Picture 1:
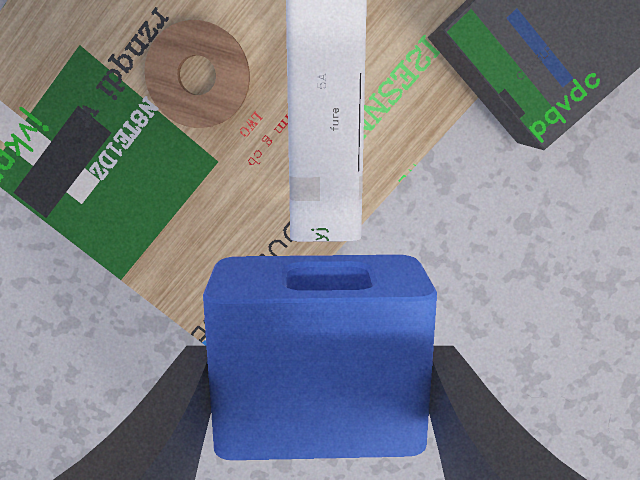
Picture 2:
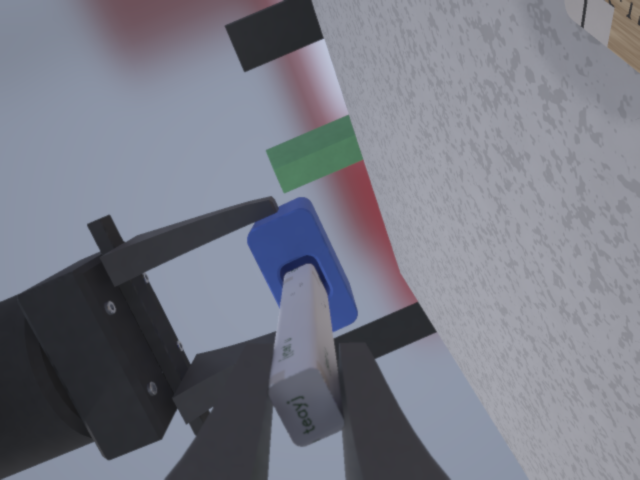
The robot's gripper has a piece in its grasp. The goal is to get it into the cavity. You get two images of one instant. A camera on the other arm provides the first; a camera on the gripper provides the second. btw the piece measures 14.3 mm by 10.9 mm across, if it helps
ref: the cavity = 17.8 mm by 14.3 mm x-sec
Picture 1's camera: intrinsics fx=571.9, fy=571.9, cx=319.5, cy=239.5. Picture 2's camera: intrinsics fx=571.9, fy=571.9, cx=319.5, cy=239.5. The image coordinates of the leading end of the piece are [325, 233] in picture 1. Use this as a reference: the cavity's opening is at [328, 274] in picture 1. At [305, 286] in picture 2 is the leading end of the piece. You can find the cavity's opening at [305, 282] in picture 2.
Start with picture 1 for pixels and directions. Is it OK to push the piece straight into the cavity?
Yes. It's lined up and straight, so guide it straight in.
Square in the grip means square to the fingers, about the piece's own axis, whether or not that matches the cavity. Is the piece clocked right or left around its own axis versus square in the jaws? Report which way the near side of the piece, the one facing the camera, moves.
Right
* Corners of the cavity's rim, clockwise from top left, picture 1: [287, 263], [366, 262], [374, 287], [285, 288]
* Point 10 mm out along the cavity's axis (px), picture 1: [328, 229]
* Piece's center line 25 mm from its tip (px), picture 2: [306, 309]
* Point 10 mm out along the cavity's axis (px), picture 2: [305, 290]
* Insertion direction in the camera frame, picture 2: [-0.02, -0.18, 0.98]
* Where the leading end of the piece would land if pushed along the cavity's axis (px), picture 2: [305, 280]
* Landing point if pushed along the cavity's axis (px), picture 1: [325, 273]
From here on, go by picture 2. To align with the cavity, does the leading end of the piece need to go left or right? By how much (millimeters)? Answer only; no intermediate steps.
0 mm
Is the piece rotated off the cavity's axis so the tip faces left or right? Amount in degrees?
0 degrees
